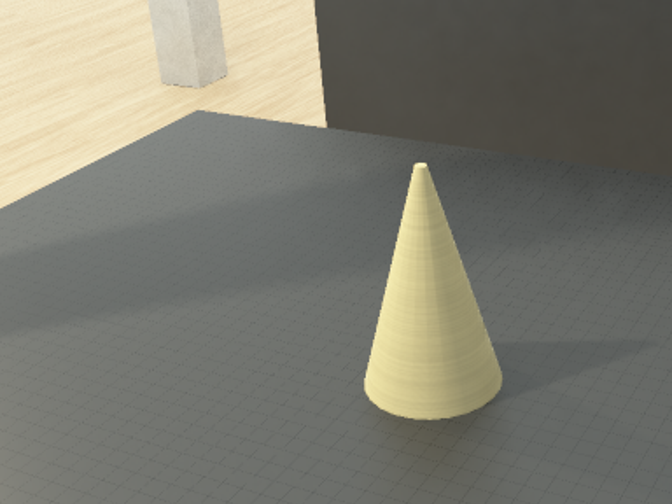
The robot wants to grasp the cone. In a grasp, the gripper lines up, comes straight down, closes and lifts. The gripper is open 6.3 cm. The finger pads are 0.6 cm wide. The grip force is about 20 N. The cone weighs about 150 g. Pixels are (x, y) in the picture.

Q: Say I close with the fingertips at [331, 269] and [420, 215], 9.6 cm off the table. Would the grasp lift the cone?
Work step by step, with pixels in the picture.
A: Way in: a finger hits the cone at [423, 168].
Answer: No.
